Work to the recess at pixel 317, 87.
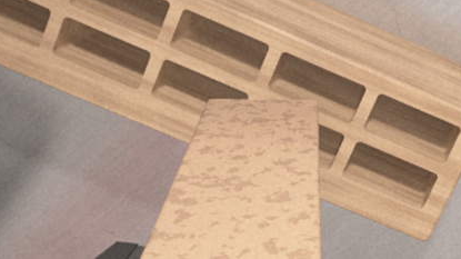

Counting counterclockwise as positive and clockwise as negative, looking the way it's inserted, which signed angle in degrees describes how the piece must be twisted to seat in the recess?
-19°
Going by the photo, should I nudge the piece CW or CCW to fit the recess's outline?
Nudge it 19° CW.
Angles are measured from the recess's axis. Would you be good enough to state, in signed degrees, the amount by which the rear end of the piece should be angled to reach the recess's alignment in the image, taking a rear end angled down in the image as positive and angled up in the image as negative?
+3°
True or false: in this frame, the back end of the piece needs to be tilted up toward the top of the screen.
False
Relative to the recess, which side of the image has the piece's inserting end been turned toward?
Left
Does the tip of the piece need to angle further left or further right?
Further right
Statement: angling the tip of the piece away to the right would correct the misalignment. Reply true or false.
true
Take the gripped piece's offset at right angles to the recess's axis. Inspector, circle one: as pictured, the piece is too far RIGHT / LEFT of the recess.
Left
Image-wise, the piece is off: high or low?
High
